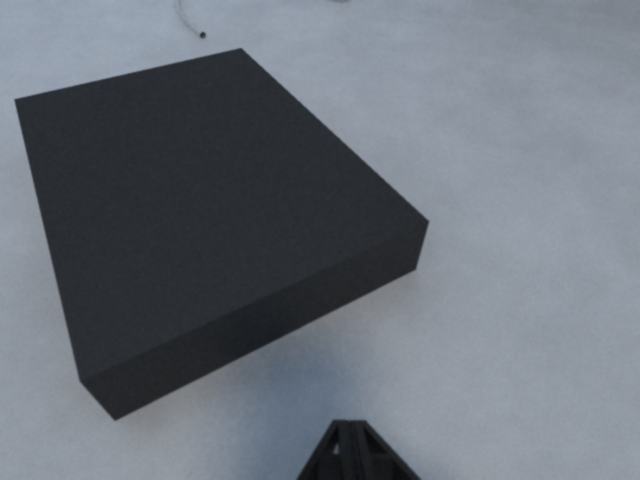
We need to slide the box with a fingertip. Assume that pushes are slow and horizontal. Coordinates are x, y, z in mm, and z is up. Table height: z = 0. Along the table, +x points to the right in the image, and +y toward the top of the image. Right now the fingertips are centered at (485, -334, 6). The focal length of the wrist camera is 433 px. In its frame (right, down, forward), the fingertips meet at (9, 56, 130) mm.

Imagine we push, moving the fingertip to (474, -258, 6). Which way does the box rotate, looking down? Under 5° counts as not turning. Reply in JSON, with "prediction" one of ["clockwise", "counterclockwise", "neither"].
{"prediction": "counterclockwise"}

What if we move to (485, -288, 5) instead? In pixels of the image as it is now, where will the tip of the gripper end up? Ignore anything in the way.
(343, 302)
